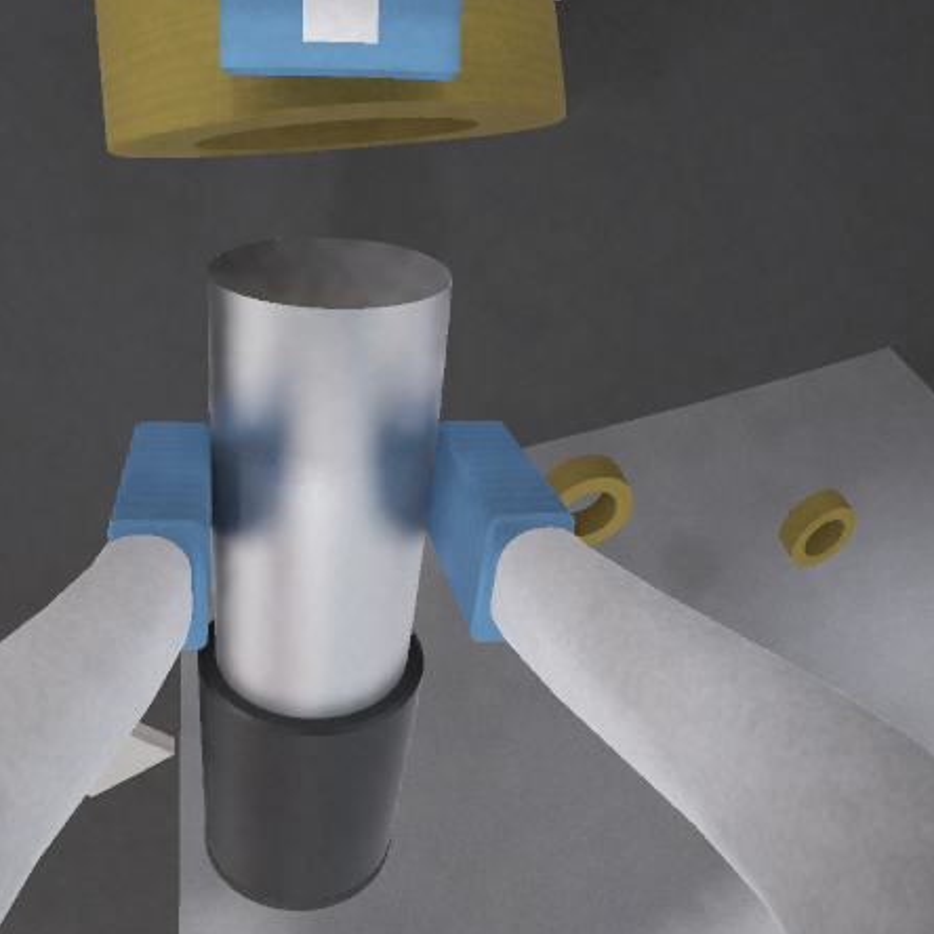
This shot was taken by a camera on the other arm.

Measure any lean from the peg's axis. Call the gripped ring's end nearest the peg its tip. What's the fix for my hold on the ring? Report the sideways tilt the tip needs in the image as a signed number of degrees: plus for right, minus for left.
-6.1°
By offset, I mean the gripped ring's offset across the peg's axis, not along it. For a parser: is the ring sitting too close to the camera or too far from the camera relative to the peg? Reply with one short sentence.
It is too close to the camera.
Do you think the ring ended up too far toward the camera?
Yes
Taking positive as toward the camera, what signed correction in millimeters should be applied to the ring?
-7 mm
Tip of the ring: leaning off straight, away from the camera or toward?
Toward
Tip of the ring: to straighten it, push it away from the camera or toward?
Away
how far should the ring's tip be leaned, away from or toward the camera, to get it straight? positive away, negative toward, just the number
+12.3°
